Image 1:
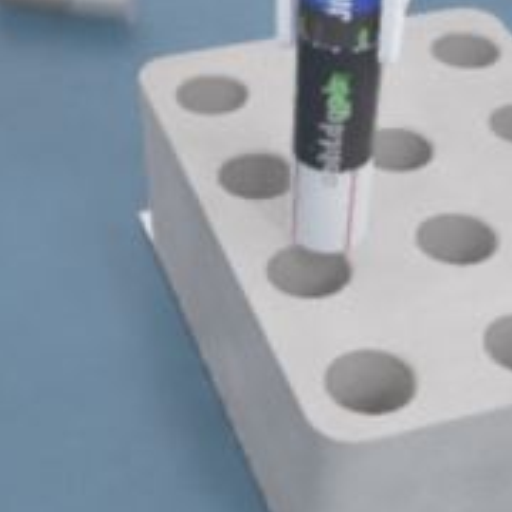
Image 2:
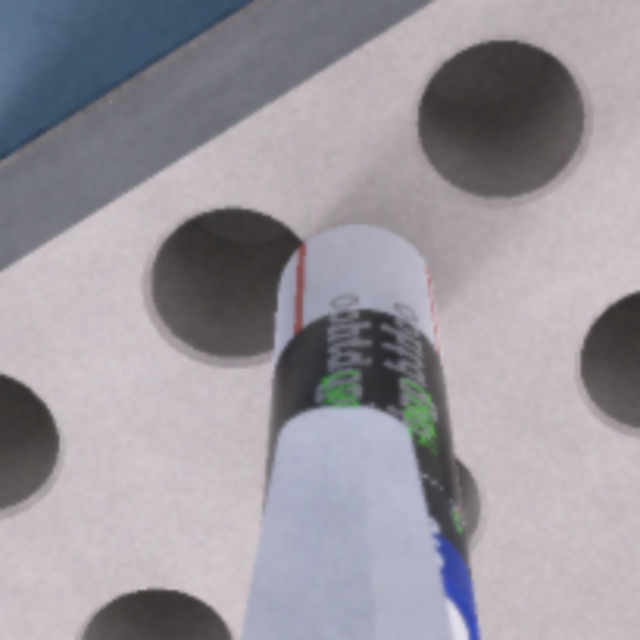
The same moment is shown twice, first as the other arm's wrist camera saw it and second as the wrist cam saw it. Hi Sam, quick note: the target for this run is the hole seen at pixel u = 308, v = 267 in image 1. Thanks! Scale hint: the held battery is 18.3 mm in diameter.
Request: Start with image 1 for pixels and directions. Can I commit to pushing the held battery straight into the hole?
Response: Not yet. Shift the held battery 0.003 m left and 0.014 m to the near side. Then guide it straight in.
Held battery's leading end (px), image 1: (326, 228)
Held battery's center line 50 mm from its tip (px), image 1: (341, 30)
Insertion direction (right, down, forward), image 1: [-0.03, 0.62, 0.79]
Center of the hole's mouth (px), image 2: (233, 287)
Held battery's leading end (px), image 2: (356, 294)
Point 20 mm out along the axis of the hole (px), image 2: (221, 369)
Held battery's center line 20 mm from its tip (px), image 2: (358, 377)
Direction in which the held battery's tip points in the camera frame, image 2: [-0.08, -0.31, 0.95]
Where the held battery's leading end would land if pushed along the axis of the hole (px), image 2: (356, 293)
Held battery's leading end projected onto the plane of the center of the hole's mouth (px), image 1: (326, 229)
